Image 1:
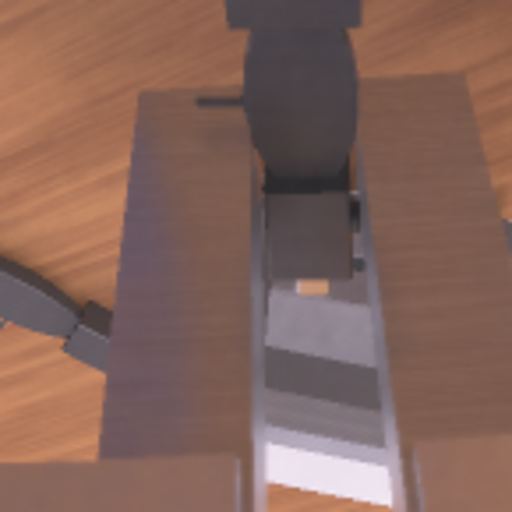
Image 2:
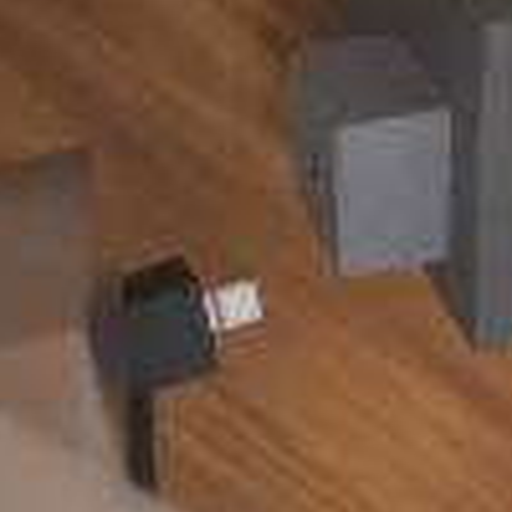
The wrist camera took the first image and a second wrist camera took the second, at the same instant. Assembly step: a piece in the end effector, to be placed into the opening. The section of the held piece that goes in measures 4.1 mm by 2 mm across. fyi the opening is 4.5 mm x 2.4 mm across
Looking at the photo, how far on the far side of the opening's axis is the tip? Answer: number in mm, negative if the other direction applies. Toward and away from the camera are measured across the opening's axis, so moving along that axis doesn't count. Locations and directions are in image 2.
-10.4

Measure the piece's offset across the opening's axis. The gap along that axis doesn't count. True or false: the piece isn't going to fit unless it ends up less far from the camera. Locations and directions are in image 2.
False

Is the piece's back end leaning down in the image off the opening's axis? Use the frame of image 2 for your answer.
Yes

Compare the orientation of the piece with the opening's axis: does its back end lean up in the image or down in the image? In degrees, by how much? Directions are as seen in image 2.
Down, 8.0 degrees

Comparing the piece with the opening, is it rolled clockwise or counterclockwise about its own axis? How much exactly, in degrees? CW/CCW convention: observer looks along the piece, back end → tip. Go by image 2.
Can't tell exactly from this view: probably between 4.0 degrees counterclockwise and 35.0 degrees counterclockwise. I'd look again from closer, or from another side.

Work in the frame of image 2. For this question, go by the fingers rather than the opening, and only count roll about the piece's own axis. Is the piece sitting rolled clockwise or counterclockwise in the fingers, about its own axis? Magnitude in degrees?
Unclear from this view: probably between 8.0 degrees clockwise and 22.0 degrees counterclockwise. I'd look again from closer, or from another side.

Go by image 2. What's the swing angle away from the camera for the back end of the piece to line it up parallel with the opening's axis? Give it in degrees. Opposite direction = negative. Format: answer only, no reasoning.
0.6

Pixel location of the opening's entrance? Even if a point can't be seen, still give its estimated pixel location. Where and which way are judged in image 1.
[347, 260]

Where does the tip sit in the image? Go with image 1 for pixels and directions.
[313, 287]

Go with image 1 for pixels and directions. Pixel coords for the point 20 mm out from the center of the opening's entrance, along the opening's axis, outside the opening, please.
[364, 139]

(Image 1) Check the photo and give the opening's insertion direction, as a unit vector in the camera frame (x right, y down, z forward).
[-0.11, 0.80, 0.59]

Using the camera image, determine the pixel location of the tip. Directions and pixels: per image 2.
[253, 294]

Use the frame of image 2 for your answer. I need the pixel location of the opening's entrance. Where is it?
[313, 162]

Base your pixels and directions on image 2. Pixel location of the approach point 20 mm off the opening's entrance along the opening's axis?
[101, 200]

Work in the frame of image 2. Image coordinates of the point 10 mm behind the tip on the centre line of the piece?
[143, 331]

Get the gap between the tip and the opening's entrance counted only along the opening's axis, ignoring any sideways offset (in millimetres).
10.0 mm

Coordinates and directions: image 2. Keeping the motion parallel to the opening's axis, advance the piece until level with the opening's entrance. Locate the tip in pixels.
[365, 273]

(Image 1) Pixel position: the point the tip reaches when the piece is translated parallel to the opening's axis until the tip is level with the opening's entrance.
[306, 345]
